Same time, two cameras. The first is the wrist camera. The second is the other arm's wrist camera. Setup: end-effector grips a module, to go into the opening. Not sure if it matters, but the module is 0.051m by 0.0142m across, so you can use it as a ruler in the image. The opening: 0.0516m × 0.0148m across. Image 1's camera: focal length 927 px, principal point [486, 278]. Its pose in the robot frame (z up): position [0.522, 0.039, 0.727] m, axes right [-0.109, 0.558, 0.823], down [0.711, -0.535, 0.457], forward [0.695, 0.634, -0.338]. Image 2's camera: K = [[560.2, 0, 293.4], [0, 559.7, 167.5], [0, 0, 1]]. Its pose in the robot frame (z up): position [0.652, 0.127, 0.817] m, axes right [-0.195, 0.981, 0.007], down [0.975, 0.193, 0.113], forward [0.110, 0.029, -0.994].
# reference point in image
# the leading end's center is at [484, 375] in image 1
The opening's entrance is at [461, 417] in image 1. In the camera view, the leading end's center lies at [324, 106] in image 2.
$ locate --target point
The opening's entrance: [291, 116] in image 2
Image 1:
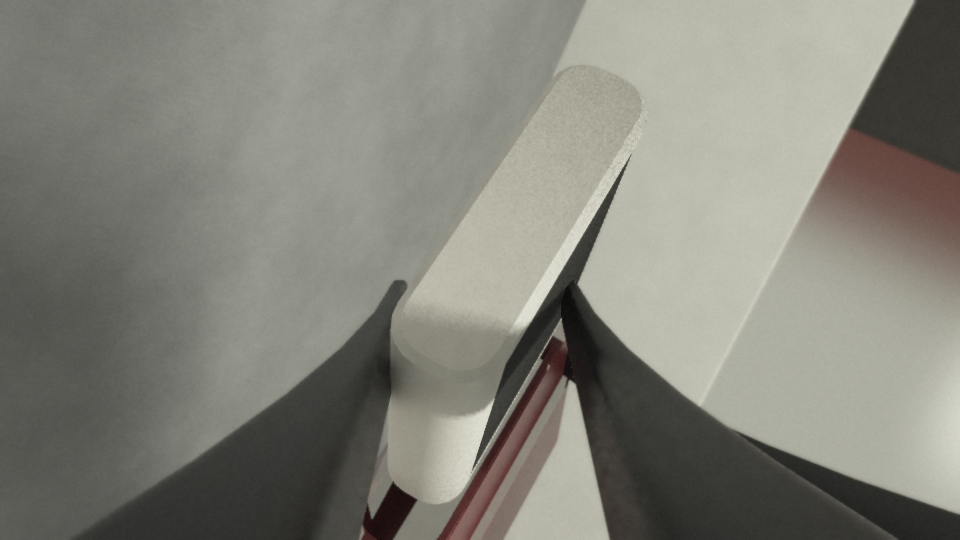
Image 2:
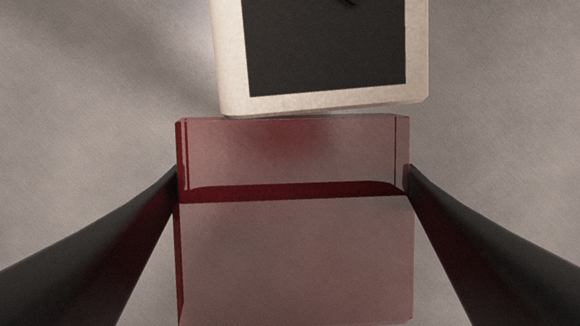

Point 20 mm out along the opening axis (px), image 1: [460, 362]
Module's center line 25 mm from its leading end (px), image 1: [499, 317]
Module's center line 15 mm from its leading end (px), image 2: [321, 44]
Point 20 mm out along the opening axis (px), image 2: [289, 33]
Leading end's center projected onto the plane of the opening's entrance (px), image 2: [324, 116]
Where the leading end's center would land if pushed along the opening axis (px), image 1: [483, 381]
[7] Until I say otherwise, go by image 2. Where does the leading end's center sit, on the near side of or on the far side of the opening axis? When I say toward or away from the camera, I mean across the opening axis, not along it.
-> Far side
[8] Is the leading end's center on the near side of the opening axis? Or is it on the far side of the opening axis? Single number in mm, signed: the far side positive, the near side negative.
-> 1.1
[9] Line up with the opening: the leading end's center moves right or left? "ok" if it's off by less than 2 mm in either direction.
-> Left
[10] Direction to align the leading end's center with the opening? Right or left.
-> Left
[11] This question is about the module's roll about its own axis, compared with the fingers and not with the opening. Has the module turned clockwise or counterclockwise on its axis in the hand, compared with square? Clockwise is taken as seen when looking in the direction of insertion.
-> Clockwise
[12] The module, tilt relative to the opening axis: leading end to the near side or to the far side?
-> Far side
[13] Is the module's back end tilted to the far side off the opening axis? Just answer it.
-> No
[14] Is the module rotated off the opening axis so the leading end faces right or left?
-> Right
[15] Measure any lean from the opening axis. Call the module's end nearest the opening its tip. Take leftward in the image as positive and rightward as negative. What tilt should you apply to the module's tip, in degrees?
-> 3°
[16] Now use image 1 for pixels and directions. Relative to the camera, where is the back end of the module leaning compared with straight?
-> Toward the camera
